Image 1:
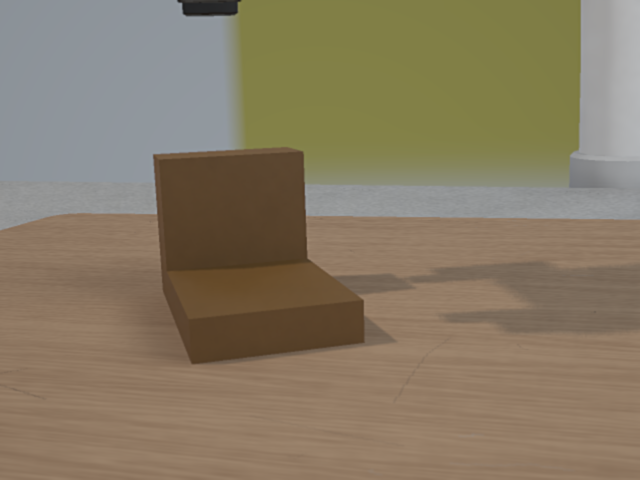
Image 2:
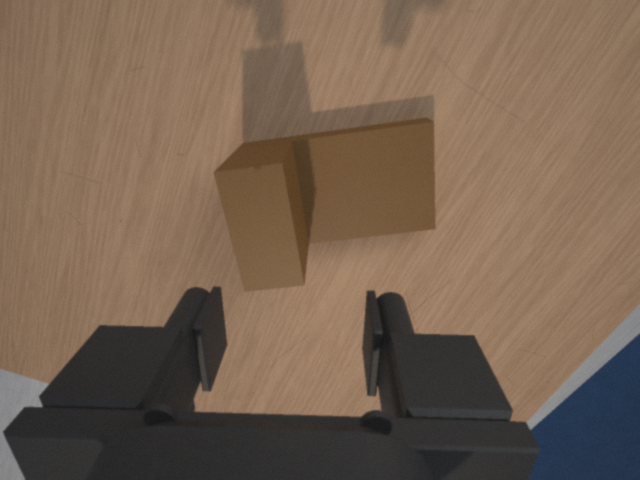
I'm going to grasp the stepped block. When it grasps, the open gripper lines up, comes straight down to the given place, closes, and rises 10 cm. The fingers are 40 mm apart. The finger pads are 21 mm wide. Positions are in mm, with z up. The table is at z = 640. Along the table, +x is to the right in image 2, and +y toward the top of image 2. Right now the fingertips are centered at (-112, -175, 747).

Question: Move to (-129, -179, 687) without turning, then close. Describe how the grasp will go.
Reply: It's held firmly, and lifts cleanly.

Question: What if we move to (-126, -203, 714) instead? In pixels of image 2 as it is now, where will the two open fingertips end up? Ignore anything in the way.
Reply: (218, 323) and (319, 325)

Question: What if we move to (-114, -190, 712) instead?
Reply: (246, 293) and (350, 296)

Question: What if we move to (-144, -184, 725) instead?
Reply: (152, 300) and (267, 303)

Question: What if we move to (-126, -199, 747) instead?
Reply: (188, 378) and (315, 381)
